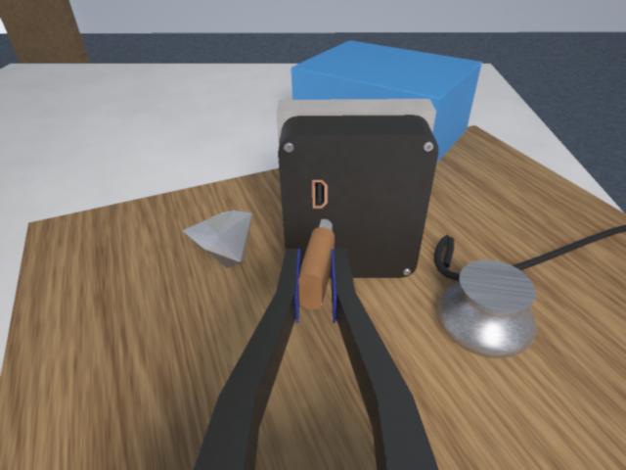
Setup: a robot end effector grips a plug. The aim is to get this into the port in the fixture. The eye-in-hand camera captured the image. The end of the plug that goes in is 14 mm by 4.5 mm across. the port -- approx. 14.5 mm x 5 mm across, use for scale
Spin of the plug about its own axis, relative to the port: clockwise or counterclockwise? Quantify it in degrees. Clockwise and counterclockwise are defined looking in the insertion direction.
0°
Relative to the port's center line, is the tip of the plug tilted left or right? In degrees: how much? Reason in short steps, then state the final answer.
Tip at (326, 232)
30 mm back along its center line: (313, 279)
If it were straight, that would be at (327, 282)
The difference has a component of 13.7 px left
At about 2.67 px/mm, that's 13.7 / 2.67 = 5.1 mm
Its rear end leans asin(5.1 / 30) = 10° that way, so its tip points right
Answer: right, 10°
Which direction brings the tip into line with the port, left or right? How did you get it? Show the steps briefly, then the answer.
Tip at (326, 232), port at (319, 194)
Gap along the axis ≈ 35.3 mm
Pushed straight in, it lands at (325, 188)
Its miss has a component of 6.2 px right
Scale that way ≈ 2.01 px/mm
Offset = 6.2 / 2.01 = 3.1 mm
Answer: left
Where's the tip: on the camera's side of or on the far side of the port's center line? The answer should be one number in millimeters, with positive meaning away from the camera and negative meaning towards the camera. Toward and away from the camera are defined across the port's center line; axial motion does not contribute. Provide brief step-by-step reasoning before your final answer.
Tip at (326, 232), port at (319, 194)
Gap along the axis ≈ 35.3 mm
Pushed straight in, it lands at (325, 188)
Its miss has a component of 6.1 px towards the camera
Scale that way ≈ 1.69 px/mm
Offset = 6.1 / 1.69 = 3.6 mm
Answer: -3.6
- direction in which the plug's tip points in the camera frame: [0.18, -0.58, 0.79]
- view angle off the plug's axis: 37°
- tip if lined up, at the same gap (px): (319, 239)
